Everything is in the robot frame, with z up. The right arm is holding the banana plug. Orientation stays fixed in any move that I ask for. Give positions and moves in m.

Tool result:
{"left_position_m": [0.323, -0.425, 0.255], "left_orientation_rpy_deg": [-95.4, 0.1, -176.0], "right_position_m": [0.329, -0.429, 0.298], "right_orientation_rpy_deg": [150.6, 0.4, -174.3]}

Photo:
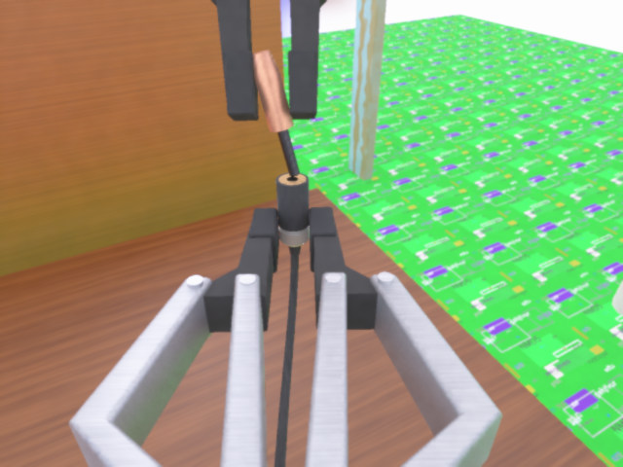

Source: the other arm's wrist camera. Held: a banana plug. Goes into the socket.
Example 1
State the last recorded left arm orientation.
[-95.4, 0.1, -176.0]

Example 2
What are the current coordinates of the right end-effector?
[0.329, -0.429, 0.298]
